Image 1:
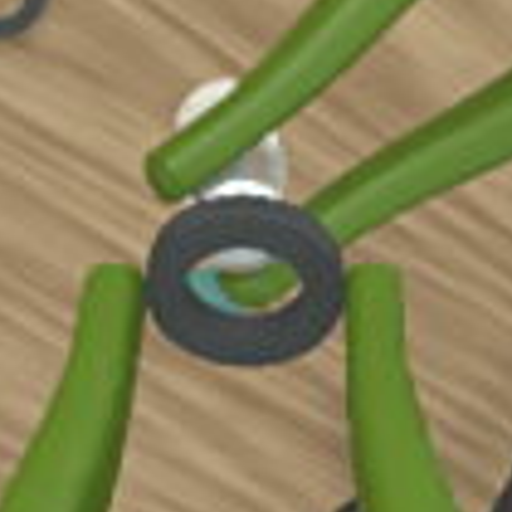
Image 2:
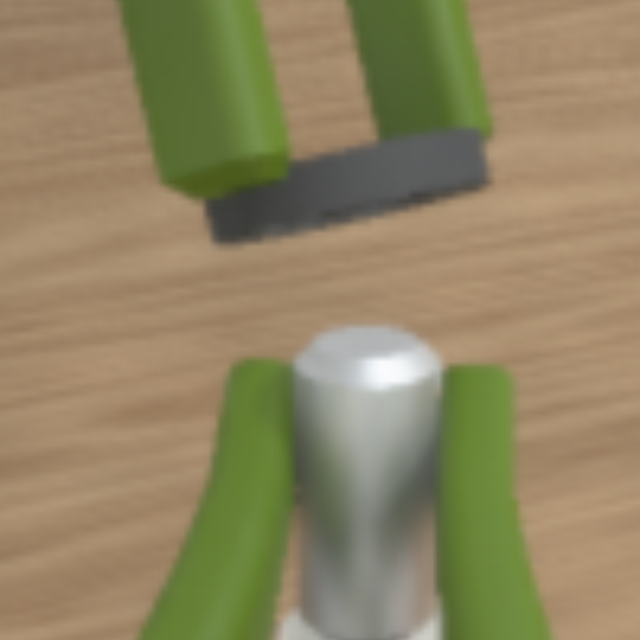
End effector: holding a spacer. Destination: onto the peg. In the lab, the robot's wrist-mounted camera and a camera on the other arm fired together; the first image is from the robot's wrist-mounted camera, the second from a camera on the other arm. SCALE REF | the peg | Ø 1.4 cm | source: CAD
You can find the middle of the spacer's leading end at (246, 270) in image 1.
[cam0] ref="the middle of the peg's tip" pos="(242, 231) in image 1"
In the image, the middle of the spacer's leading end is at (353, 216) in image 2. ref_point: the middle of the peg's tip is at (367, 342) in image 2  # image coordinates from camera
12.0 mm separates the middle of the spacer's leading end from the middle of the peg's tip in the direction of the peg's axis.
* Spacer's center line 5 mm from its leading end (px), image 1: (244, 295)
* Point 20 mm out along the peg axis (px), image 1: (250, 280)
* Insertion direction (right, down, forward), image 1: [-0.09, -0.36, 0.93]
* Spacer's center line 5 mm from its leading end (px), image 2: (341, 164)
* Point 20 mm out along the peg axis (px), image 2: (366, 134)
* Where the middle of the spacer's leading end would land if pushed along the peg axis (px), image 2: (354, 338)
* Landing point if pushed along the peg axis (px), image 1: (241, 242)
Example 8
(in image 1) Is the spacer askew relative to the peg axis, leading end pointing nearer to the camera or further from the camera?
Nearer
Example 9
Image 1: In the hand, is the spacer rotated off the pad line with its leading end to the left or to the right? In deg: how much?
Hard to tell from this view: somewhere between 8° left and 23° right. A closer look or another angle would help.
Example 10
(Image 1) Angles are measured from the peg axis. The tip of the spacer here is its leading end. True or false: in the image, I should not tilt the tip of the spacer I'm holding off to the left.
False
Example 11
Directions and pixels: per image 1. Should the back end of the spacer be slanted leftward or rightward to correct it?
It should be slanted rightward.
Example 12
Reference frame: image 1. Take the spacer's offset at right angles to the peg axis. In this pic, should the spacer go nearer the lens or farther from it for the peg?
Nearer
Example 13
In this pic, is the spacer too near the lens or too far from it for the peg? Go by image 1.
Too far
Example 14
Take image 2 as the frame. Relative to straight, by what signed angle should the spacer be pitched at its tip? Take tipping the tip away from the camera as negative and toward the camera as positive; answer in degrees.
-17°
